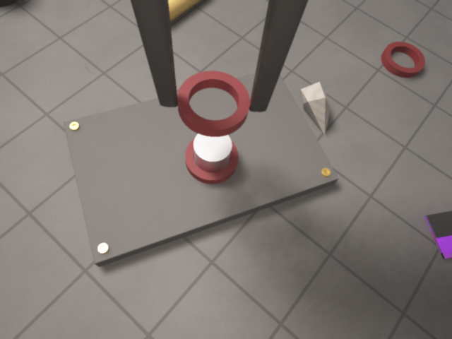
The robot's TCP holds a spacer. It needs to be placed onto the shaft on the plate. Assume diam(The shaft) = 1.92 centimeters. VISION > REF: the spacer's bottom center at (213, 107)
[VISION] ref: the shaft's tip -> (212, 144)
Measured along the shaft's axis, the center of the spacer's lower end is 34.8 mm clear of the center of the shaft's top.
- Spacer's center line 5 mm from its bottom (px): (213, 99)
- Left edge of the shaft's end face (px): (193, 143)
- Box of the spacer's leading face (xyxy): [177, 79, 247, 137]
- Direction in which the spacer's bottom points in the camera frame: [-0.09, 0.43, 0.90]
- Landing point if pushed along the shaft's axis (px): (210, 149)
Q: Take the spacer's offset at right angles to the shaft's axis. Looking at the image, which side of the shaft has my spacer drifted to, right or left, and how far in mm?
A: Left, 1.0 mm
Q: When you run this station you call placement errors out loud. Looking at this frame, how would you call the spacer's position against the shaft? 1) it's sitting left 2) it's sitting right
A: 1
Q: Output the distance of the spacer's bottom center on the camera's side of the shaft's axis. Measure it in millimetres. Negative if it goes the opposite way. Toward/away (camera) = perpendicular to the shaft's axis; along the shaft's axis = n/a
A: 2.8
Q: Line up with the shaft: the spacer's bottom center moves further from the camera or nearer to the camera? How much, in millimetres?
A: 2.8 mm further
